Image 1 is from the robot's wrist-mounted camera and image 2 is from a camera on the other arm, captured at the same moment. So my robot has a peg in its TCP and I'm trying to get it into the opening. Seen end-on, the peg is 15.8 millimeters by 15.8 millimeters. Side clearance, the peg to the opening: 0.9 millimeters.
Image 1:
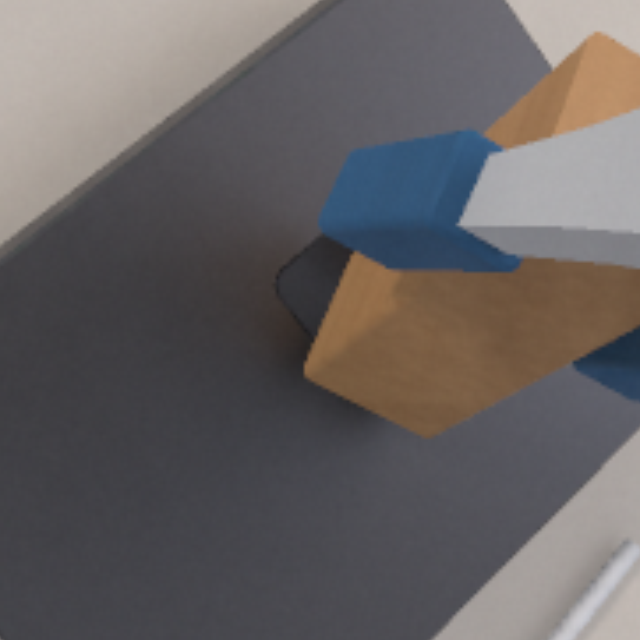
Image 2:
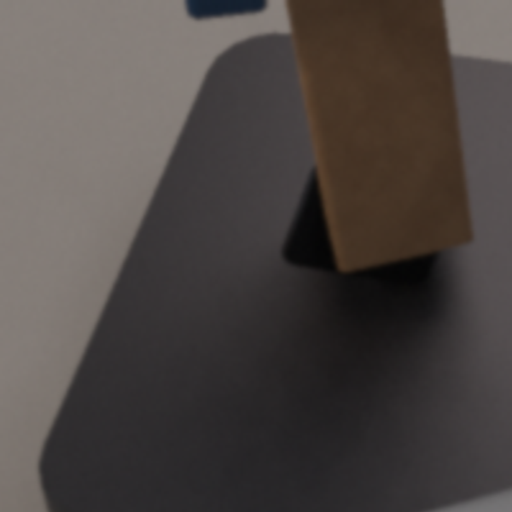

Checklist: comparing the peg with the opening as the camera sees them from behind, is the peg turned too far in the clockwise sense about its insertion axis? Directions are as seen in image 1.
No
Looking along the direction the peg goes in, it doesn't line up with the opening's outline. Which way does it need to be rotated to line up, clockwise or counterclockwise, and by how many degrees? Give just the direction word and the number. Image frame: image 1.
clockwise 22
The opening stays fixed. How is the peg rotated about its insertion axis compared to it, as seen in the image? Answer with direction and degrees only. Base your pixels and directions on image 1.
counterclockwise 22 degrees
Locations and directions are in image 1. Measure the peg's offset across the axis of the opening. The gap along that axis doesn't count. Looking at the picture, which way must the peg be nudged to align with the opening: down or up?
Up
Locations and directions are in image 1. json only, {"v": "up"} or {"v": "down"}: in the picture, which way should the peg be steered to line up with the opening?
{"v": "up"}
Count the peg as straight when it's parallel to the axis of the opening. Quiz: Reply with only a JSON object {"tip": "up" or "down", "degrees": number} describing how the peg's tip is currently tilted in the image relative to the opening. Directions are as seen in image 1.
{"tip": "down", "degrees": 18}
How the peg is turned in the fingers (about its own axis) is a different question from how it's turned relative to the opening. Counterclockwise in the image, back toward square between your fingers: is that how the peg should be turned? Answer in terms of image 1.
Yes
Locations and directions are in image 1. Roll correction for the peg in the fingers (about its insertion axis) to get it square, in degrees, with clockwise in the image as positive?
-4°
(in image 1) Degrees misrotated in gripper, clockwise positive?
+4°
